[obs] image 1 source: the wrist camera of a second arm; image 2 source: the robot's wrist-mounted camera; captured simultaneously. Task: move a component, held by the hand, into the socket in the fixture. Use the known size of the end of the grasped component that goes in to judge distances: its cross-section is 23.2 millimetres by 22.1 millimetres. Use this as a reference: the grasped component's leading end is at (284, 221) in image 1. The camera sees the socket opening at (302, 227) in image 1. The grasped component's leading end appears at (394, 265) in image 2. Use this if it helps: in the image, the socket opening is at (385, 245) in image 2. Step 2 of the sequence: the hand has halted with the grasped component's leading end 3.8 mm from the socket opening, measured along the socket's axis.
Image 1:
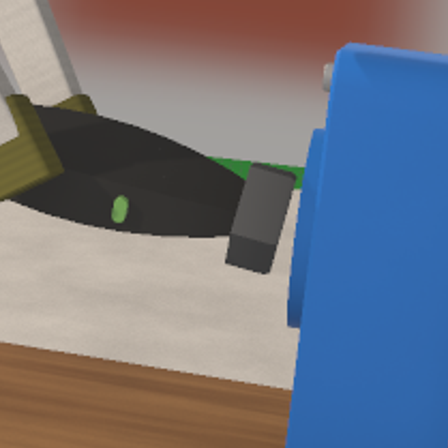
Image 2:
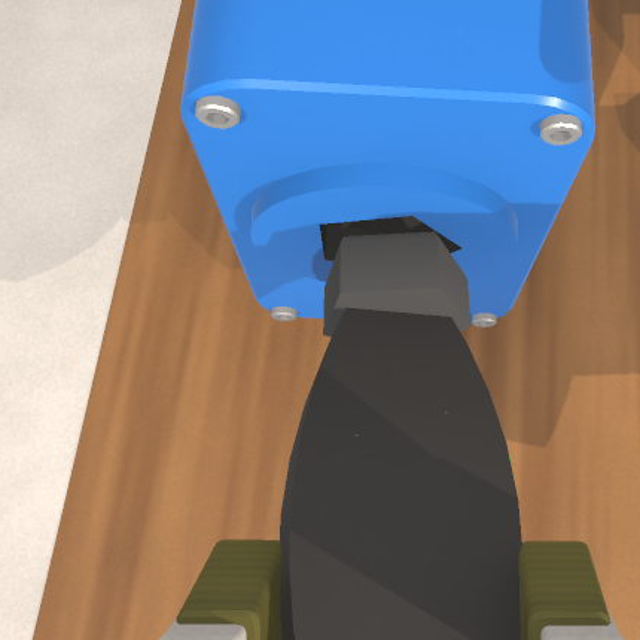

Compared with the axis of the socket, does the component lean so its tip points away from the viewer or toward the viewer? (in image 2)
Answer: away
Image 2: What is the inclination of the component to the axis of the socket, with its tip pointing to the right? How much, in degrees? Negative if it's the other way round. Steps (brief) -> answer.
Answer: Tip at (394, 265)
50 mm back along its center line: (401, 600)
If it were straight, that would be at (382, 604)
The difference has a component of 17.4 px to the right
At about 7.52 px/mm, that's 17.4 / 7.52 = 2.3 mm
Its rear end leans asin(2.3 / 50) = 3° that way, so its tip points to the left
Answer: -3
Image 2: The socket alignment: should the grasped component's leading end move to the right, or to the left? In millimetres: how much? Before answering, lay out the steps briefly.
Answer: Tip at (394, 265), socket at (385, 245)
Gap along the axis ≈ 3.8 mm
Pushed straight in, it lands at (394, 243)
Its miss has a component of 9.4 px to the right
Scale that way ≈ 6.23 px/mm
Offset = 9.4 / 6.23 = 1.5 mm
Answer: left, 1.5 mm
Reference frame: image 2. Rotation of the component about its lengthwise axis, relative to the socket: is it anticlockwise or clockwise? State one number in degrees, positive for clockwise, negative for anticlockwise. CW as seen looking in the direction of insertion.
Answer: 12
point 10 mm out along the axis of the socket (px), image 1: (256, 220)
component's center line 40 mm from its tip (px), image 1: (100, 169)
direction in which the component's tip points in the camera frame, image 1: [0.96, 0.27, 0.04]
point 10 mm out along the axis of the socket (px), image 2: (383, 304)
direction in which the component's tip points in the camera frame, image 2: [-0.06, -0.87, 0.50]
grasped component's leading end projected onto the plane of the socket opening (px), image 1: (302, 223)
